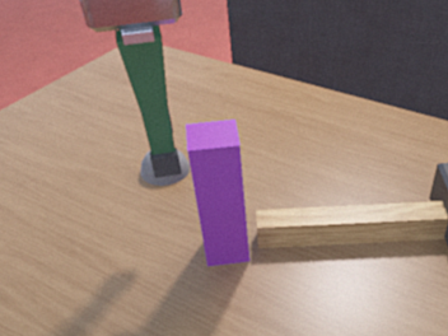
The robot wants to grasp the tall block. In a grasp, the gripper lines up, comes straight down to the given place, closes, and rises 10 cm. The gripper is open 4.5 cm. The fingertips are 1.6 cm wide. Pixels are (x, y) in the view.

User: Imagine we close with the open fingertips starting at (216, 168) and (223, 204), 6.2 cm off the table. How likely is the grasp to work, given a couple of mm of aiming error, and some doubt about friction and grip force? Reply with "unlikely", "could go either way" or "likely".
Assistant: likely
